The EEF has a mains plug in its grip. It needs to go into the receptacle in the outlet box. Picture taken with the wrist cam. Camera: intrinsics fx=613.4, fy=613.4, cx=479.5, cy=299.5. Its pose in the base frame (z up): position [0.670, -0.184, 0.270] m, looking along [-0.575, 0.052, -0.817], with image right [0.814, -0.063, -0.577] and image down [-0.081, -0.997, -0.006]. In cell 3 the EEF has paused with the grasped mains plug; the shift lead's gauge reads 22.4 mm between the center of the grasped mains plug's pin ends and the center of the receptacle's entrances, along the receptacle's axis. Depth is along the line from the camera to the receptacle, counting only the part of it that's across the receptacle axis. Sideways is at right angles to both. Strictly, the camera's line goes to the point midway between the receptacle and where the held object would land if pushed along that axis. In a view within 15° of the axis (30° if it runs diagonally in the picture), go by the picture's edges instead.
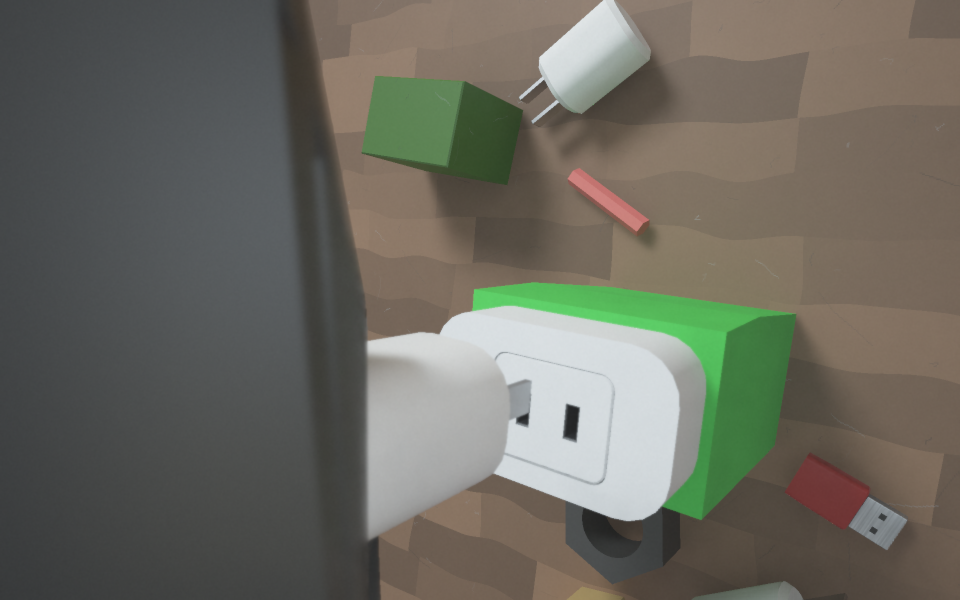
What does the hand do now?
Move the mains plug 9.2 mm toward the bottom of the picture and 7.4 mm further from the camera. Then slide it straight in.
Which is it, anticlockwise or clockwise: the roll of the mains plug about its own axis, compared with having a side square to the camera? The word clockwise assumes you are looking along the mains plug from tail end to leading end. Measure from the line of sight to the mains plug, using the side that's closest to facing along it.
clockwise
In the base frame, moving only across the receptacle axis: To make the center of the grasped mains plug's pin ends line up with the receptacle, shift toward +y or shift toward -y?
-y
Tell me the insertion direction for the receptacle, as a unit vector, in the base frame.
[0.02, 0.09, -1.00]
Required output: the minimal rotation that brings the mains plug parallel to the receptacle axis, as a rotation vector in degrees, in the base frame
[1, 0, 0]
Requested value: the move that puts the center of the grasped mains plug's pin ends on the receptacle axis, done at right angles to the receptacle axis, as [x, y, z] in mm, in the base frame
[-3.8, -11.1, -1.1]
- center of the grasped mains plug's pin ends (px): [500, 387]
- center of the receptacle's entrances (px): [546, 415]
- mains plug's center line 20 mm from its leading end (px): [435, 408]
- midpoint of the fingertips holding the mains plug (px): [334, 426]
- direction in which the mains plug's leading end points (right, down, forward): [0.58, -0.07, 0.81]
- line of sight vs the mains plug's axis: 36°
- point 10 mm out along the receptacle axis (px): [523, 426]
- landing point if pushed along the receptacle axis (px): [555, 367]
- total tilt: 1°
